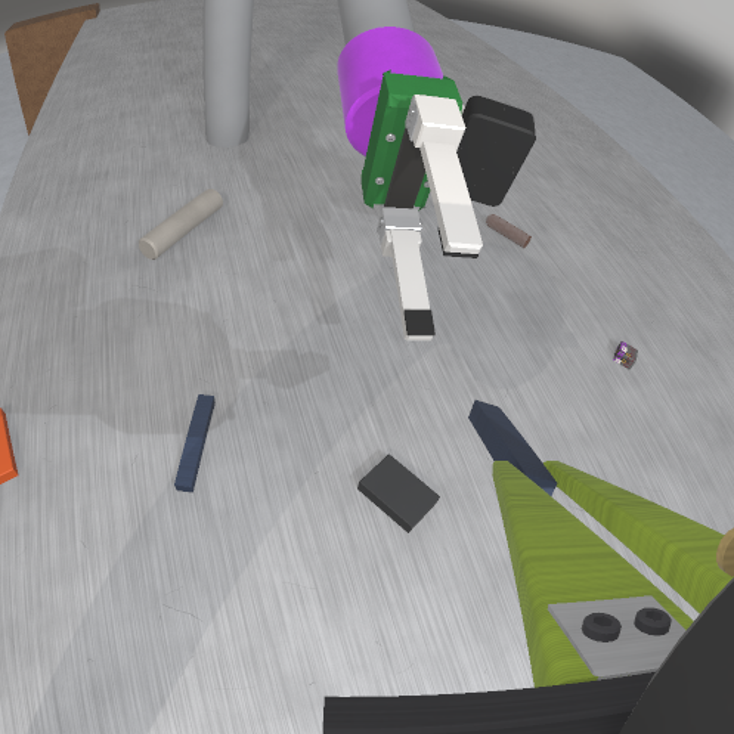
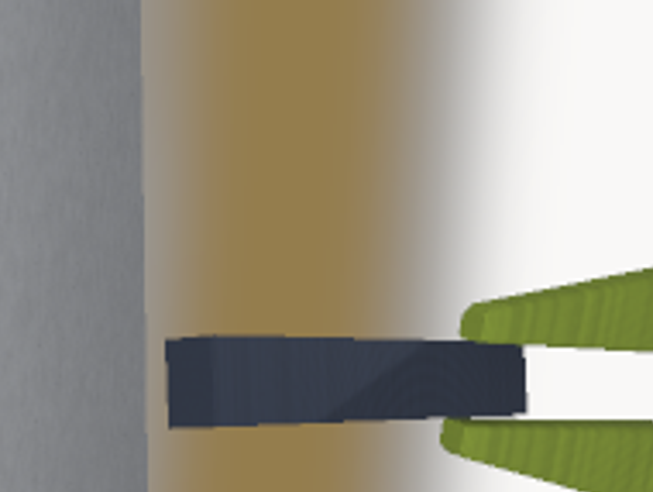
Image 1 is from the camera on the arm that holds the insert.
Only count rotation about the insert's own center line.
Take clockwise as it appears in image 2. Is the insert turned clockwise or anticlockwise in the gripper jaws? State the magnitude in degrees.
15° anticlockwise
